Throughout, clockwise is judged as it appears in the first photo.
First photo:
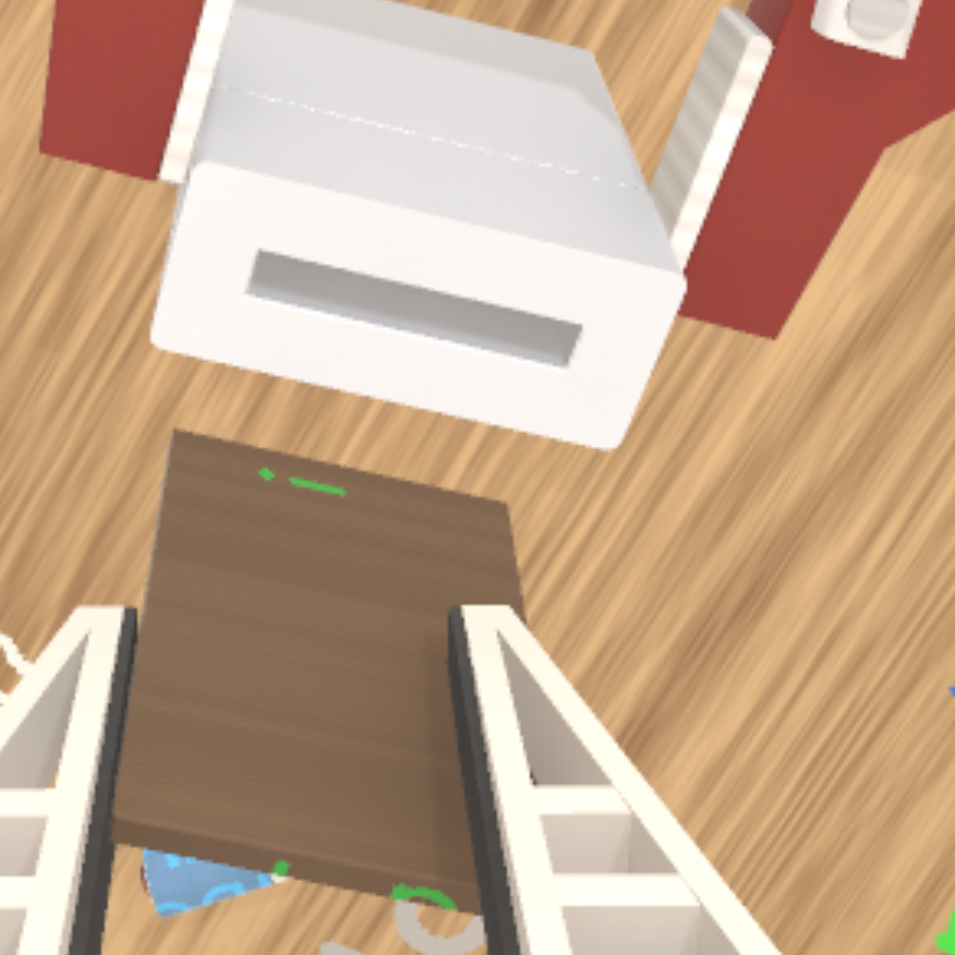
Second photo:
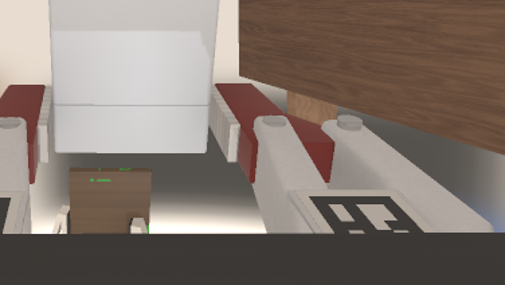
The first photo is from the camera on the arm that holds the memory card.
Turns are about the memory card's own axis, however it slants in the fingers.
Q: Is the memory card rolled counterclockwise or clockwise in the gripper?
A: Clockwise

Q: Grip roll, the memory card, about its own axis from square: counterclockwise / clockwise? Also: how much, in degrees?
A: Clockwise, 15°
